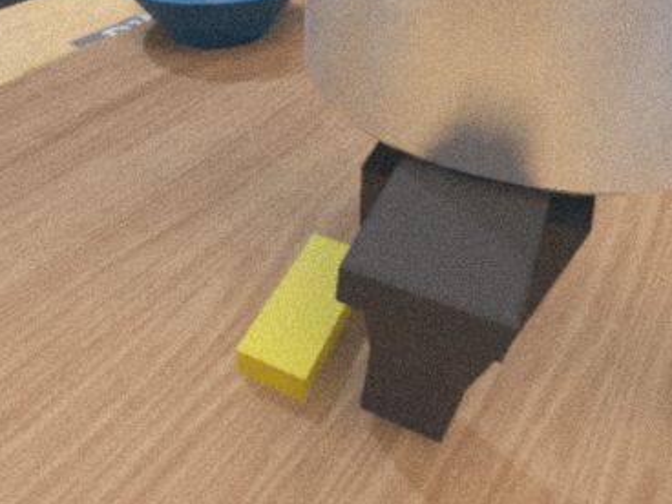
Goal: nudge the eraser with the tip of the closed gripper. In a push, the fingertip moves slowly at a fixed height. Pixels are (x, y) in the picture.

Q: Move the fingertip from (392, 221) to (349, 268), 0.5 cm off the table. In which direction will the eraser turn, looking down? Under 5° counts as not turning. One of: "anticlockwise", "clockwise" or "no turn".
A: no turn
